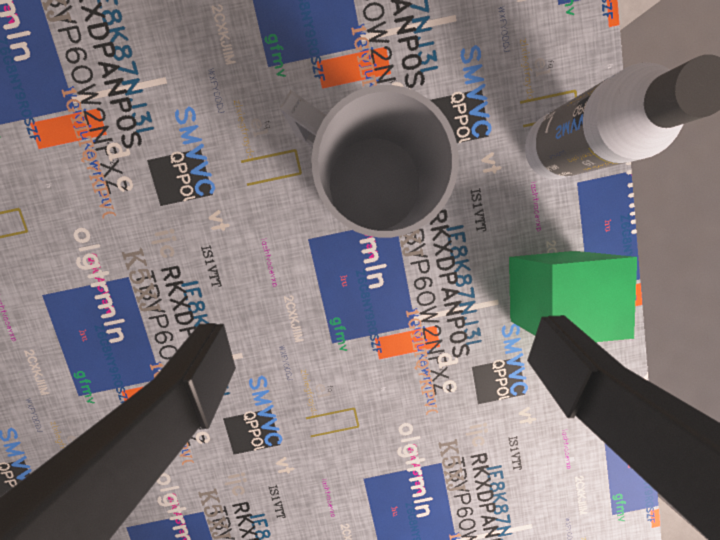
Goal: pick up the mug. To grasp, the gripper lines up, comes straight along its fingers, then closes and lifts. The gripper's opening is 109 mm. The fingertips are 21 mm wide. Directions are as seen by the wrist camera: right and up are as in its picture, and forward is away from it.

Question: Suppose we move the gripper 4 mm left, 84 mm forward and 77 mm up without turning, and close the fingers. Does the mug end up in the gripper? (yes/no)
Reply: yes
